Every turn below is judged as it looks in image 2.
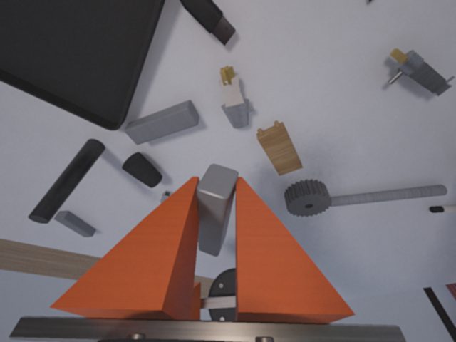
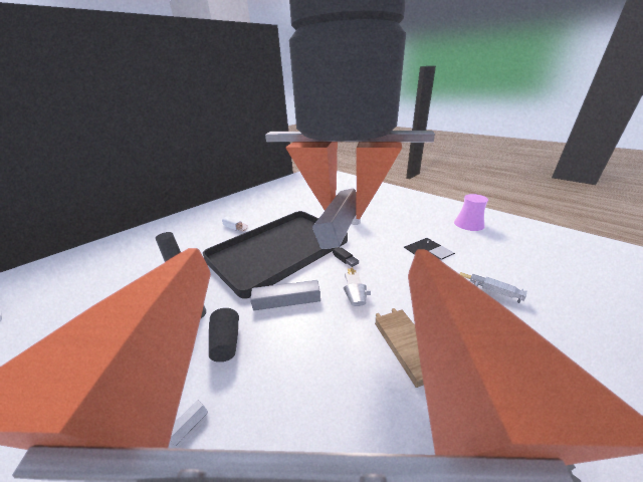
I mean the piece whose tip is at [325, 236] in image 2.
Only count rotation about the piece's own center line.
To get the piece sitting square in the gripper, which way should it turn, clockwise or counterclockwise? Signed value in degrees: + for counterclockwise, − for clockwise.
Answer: -18
